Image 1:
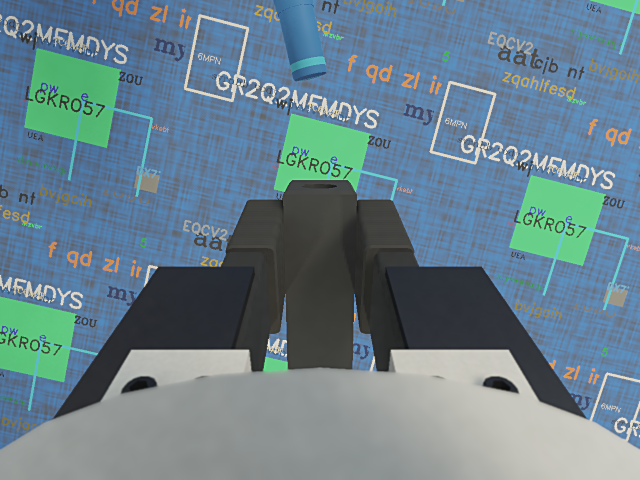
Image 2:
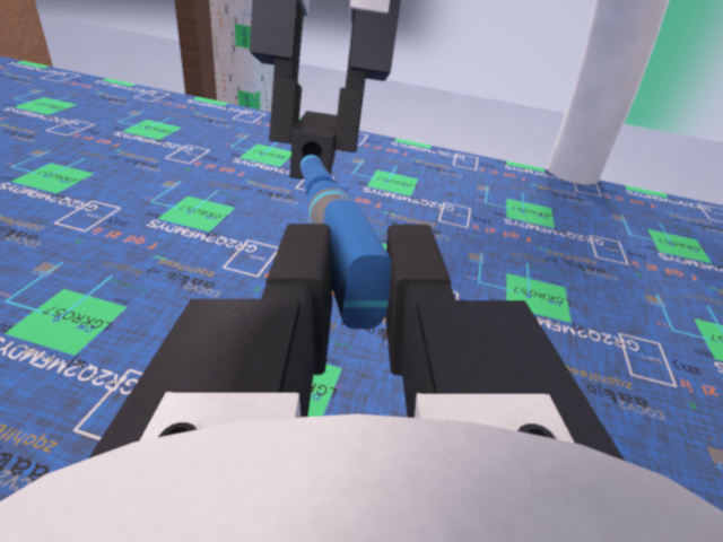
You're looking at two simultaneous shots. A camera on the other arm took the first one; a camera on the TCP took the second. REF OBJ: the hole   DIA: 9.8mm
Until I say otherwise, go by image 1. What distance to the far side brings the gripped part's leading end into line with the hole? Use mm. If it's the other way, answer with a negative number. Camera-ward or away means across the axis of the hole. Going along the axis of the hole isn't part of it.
1
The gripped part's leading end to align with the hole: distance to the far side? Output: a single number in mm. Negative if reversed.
1
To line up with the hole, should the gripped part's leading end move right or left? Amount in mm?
2 mm right
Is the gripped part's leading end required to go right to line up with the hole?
yes
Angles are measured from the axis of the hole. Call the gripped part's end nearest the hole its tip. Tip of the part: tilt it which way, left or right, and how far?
13° to the left
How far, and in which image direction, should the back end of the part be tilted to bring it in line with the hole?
13° to the right
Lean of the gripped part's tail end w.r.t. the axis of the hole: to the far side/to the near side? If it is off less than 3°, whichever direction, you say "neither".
neither
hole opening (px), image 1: x=319, y=186
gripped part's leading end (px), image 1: x=310, y=76
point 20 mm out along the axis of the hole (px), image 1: x=319, y=112
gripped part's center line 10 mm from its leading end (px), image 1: x=301, y=35
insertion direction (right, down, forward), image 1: [0.00, 0.96, 0.28]
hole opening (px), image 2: x=311, y=152
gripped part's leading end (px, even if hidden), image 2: x=311, y=165
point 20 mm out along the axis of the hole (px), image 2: x=307, y=162
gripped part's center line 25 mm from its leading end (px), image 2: x=319, y=185
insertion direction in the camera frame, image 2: [0.00, -0.46, 0.89]
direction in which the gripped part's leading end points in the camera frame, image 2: [-0.22, -0.49, 0.84]
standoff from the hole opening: 29 mm
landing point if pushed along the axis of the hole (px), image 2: x=317, y=150
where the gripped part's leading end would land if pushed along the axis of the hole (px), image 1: x=311, y=186
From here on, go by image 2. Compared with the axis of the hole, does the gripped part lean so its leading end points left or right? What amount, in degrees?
13° left
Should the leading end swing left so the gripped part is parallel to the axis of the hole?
no
